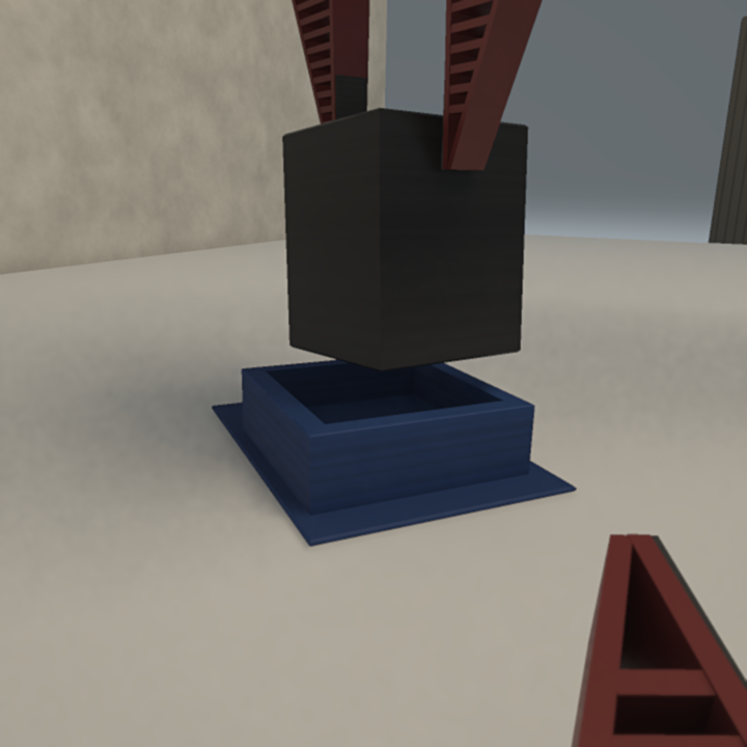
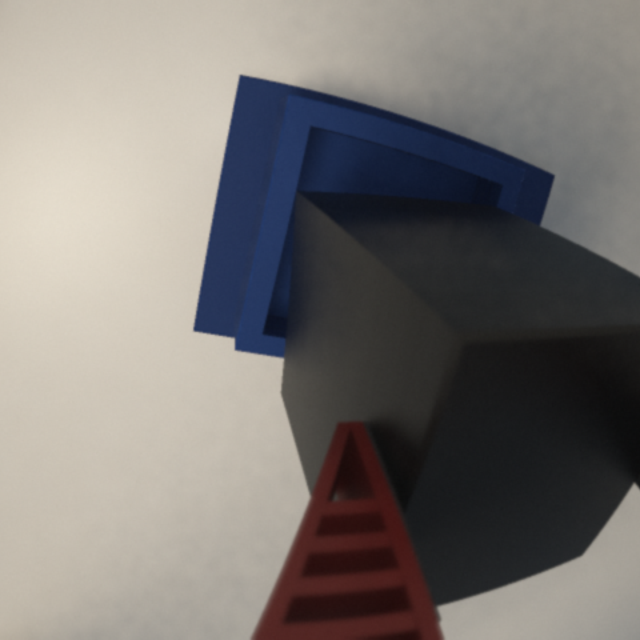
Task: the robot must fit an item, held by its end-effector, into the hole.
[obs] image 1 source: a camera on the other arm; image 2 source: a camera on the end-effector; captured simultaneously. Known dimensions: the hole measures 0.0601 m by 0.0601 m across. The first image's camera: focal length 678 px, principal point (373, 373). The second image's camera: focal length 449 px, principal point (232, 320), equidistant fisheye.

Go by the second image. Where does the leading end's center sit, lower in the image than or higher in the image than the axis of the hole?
Lower

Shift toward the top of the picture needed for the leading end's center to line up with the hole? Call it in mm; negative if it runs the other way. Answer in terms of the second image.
8.0

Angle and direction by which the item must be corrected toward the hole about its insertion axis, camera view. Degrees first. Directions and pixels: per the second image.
10° clockwise

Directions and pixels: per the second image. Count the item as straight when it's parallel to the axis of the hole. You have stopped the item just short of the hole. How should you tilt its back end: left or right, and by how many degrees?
Left, 4°

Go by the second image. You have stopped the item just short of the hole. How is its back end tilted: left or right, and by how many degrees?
Right, 4°

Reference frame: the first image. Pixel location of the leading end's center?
(401, 349)

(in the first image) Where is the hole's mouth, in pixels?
(377, 384)

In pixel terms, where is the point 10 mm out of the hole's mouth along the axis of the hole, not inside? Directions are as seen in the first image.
(377, 356)

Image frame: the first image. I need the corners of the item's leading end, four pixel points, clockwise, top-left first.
(292, 347), (415, 333), (517, 352), (381, 371)

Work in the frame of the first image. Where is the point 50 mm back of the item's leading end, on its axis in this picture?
(401, 195)

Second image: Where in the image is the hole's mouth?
(387, 257)

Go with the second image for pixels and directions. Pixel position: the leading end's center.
(389, 299)

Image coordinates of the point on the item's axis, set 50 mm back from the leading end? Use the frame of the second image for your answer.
(491, 415)

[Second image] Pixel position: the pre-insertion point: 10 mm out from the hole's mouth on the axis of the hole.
(399, 269)

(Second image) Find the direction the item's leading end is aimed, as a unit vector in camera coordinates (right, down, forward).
[-0.08, -0.44, 0.89]

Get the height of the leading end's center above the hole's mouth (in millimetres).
11.6 mm

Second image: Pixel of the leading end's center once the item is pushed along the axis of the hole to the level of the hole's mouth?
(376, 284)

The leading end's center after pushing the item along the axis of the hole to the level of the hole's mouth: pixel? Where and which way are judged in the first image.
(400, 383)

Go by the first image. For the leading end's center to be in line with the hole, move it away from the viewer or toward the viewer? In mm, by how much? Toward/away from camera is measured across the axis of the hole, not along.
Toward, 2.9 mm

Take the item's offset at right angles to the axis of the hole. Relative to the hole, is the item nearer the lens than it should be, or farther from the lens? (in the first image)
Farther
